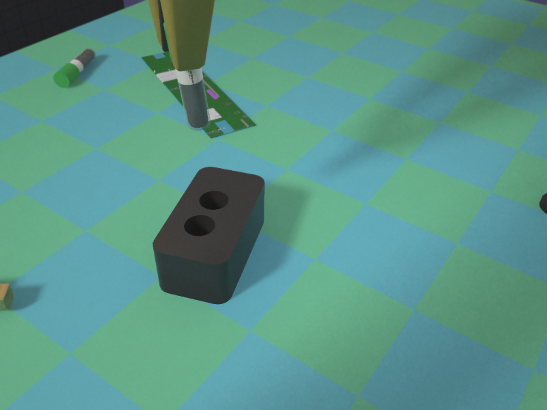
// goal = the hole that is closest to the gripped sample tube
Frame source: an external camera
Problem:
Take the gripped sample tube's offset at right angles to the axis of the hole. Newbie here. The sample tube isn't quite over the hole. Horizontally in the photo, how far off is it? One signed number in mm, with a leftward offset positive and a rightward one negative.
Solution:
+3.6 mm

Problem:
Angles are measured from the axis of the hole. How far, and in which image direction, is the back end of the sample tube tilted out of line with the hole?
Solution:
5° to the left

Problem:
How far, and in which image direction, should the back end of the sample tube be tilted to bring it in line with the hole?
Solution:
5° to the right
